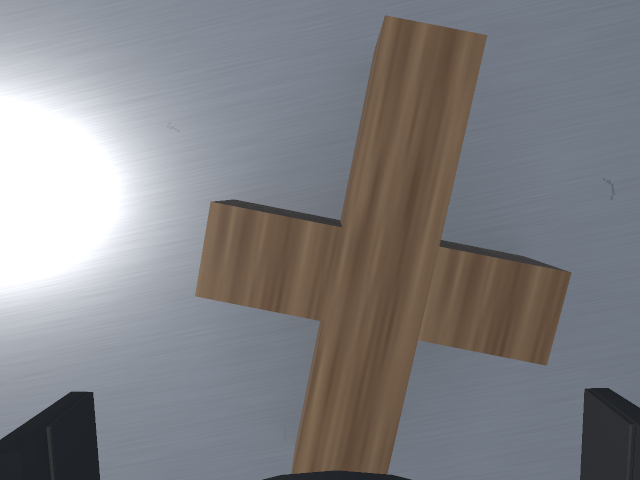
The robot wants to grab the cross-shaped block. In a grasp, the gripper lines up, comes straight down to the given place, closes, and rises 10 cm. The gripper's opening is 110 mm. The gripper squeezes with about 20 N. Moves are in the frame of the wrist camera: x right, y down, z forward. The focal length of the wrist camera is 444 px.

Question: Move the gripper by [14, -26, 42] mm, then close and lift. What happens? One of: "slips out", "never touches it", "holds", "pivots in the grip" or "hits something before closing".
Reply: holds

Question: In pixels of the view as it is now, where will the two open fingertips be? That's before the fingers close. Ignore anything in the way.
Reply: [204, 302] and [547, 298]

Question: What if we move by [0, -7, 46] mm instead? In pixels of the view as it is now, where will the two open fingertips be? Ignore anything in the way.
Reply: [166, 357] and [499, 354]
